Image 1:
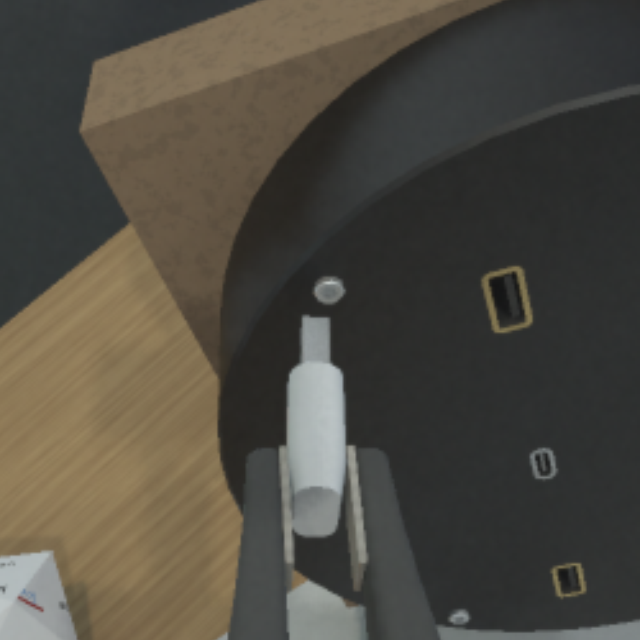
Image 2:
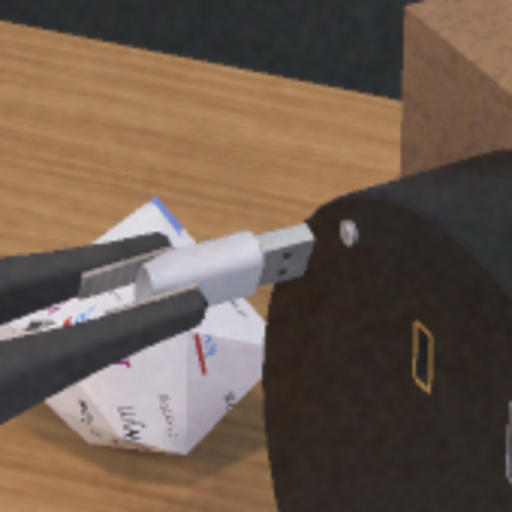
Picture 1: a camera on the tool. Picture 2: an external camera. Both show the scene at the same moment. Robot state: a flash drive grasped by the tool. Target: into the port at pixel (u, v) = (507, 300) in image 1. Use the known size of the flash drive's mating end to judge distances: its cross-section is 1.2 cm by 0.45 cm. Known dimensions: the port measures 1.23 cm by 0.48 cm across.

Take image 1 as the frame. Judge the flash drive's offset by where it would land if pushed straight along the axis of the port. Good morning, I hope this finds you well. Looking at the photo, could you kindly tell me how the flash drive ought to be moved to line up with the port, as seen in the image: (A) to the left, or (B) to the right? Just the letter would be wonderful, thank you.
B
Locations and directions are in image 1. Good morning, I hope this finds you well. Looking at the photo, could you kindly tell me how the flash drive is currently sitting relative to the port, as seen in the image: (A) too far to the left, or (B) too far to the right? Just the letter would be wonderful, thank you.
A
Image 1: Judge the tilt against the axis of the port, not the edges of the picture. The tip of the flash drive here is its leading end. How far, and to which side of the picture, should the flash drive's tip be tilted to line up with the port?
2.0° to the left
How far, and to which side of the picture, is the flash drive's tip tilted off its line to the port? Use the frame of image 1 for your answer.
2.0° to the right
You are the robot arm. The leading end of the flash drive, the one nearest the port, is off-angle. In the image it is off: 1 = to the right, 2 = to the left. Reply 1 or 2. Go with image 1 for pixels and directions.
1
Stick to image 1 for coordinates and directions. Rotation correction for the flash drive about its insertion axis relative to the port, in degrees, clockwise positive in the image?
-20.7
